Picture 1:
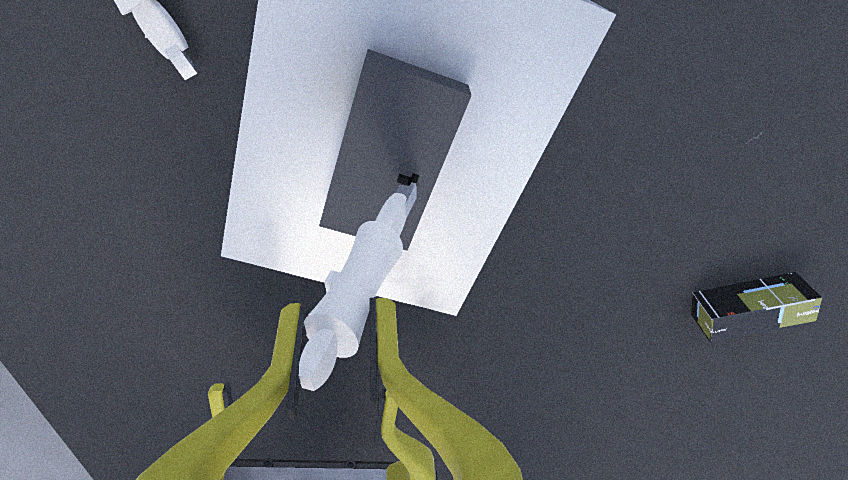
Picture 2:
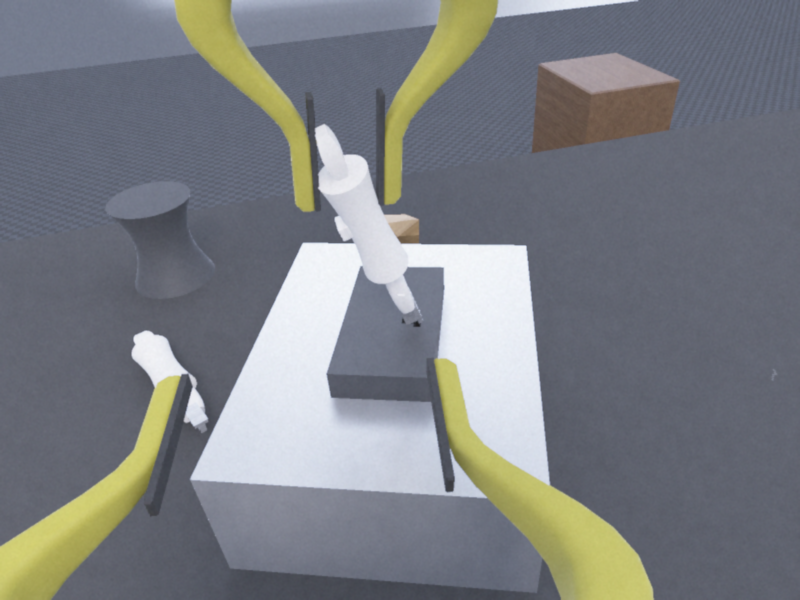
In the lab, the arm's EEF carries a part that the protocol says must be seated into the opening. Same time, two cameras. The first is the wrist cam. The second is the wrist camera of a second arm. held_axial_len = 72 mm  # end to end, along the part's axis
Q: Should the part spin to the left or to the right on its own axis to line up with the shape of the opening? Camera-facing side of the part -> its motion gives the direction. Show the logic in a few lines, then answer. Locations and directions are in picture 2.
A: Across its leading end, its midline runs from x=405, y=322 to x=421, y=315
Matched to the opening, that would run from x=405, y=320 to x=421, y=318
So it's rolled about 20° to the right
So: left
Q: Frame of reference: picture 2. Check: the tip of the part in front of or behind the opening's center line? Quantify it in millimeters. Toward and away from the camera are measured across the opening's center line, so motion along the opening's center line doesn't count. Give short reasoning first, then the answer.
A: Picture 2: leading end at x=413, y=319, opening at x=411, y=320
Picture 1: leading end at x=408, y=188, opening at x=407, y=180
Let g be the gap along the axis, d the offset away from picture 2's camera, and s the offset to the right in picture 2
s ≈ 0.7 mm
In picture 2 it looks 0.3 mm out along the axis: 0.78 g + 0.63 d = 0.3
In picture 1 it looks 2.5 mm out along the axis: 0.46 g - 0.87 d + 0.14 s = 2.5
Solving: g = 1.8 mm, d = -1.8 mm
So: in front, 1.8 mm
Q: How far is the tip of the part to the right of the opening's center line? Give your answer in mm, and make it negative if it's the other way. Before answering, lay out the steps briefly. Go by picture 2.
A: Leading end at x=413, y=319, opening at x=411, y=320
Gap along the axis ≈ 1.9 mm
Pushed straight in, it lands at x=414, y=323
Its miss has a component of 2.3 px to the right
Scale that way ≈ 3.09 px/mm
Offset = 2.3 / 3.09 = 0.7 mm
So: +0.7
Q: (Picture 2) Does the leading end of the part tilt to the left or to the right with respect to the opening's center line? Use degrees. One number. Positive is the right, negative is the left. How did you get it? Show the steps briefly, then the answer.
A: Leading end at x=413, y=319
50 mm back along its center line: x=355, y=202
If it were straight, that would be at x=404, y=174
The difference has a component of 49.8 px to the left
At about 3.78 px/mm, that's 49.8 / 3.78 = 13.2 mm
Its rear end leans asin(13.2 / 50) = 15° that way, so its leading end points to the right
So: +15
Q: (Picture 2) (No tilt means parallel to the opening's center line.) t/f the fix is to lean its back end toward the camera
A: false
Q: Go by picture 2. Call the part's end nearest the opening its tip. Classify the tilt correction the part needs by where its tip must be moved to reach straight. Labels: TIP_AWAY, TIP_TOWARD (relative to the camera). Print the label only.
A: TIP_TOWARD
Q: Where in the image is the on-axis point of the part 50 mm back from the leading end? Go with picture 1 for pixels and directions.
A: x=346, y=306
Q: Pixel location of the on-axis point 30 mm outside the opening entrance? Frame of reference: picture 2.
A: x=406, y=241
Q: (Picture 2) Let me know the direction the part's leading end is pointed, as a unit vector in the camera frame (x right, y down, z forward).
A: [0.31, 0.63, 0.71]
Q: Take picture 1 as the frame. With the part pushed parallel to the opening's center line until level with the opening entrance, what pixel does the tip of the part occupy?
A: x=408, y=185
